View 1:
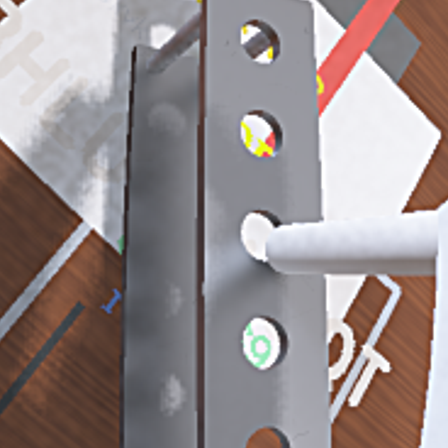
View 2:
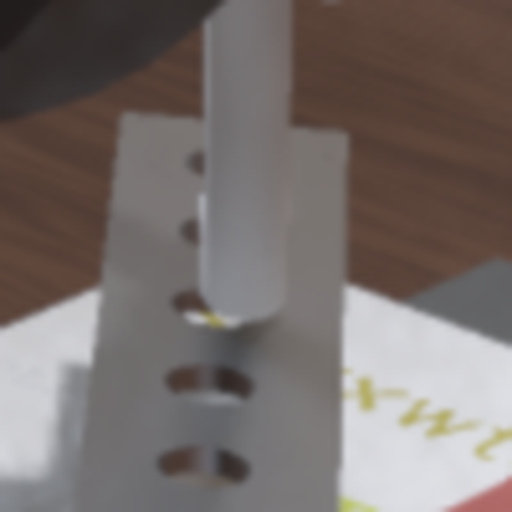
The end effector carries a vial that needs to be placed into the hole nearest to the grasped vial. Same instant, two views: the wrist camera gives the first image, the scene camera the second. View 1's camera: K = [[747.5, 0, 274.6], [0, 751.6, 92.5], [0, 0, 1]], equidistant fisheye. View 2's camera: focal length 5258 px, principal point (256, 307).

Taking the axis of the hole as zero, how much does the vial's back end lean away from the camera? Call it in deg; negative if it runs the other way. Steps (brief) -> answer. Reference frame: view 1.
Tip at (284, 249)
30 mm back along its center line: (370, 246)
If it were straight, that would be at (379, 217)
The difference has a component of 16.8 px toward the camera
At about 4.44 px/mm, that's 16.8 / 4.44 = 3.8 mm
Its back end leans asin(3.8 / 30) = 7° that way, so its tip points away from the camera
So: -7
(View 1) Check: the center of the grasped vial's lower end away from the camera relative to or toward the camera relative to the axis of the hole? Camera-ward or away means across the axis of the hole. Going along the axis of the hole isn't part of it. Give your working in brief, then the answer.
View 1: tip at (284, 249), hole at (263, 235)
View 2: tip at (244, 300), hole at (215, 306)
Let g be the gap along the axis, d the offset away from view 1's camera, and s the offset downward in view 1
s ≈ 4.1 mm
In view 1 it looks 2.8 mm out along the axis: 0.55 g + 0.83 d - 0.02 s = 2.8
In view 2 it looks 1.0 mm out along the axis: 0.92 g + 0.15 d - 0.37 s = 1.0
Solving: g = 2.4 mm, d = 1.9 mm
So: Away
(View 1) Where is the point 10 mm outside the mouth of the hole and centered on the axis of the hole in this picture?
(291, 224)
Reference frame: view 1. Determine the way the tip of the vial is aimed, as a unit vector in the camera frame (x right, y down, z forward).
[-0.47, 0.20, 0.86]
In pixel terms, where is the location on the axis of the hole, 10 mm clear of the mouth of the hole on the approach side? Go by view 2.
(222, 227)
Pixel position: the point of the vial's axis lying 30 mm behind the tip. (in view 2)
(247, 77)
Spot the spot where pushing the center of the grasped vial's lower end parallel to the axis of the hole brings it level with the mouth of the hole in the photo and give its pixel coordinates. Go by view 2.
(242, 319)
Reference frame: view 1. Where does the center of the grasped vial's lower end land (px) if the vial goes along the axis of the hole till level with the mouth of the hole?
(277, 251)
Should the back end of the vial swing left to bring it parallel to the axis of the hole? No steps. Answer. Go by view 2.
No
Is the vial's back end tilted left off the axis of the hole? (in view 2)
Yes
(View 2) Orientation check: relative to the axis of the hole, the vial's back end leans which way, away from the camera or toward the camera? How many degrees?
Toward, 10°
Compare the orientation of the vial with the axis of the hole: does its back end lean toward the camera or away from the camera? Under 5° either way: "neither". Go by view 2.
Toward
